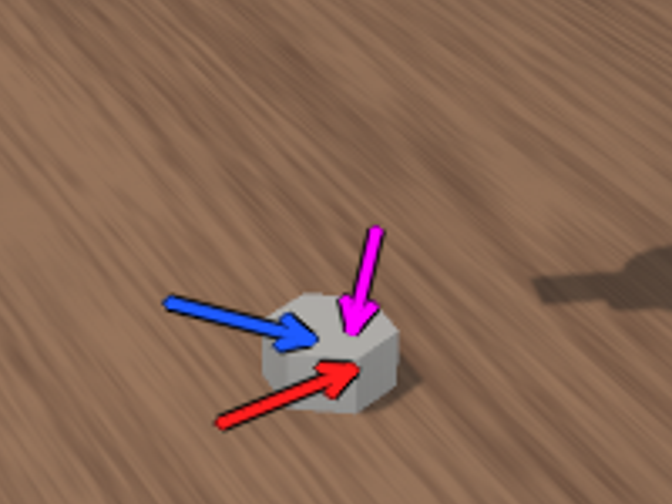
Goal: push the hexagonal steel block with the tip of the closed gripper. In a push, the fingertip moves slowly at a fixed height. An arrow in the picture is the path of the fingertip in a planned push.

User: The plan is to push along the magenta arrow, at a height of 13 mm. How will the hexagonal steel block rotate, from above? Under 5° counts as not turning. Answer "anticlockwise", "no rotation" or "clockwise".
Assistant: clockwise
